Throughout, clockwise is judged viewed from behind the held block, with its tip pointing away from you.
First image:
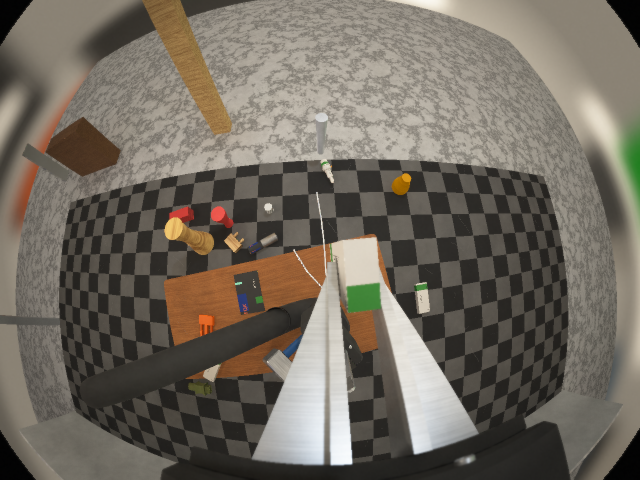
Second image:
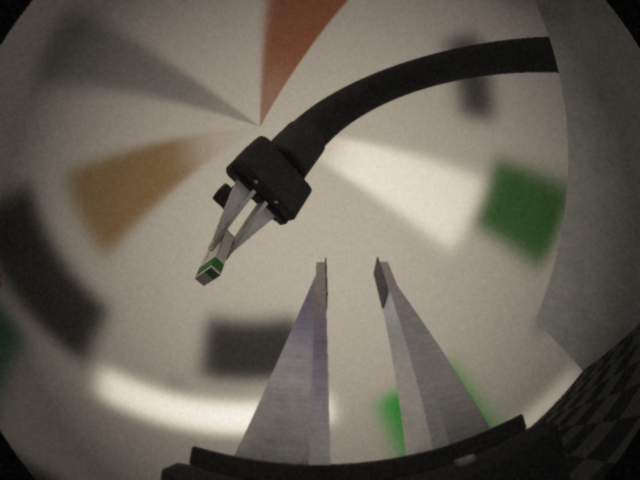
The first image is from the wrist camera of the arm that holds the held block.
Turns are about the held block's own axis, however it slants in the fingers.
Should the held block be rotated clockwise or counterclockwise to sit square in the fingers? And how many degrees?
clockwise, 5 deg

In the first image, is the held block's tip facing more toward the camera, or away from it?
away
